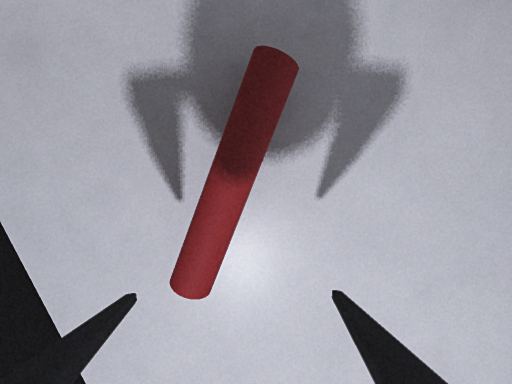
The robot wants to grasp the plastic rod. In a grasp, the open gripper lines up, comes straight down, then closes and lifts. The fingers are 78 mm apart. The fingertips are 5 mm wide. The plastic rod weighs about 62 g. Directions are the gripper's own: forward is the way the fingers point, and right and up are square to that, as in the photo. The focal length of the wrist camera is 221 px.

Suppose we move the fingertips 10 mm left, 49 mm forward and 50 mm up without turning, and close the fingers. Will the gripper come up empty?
No
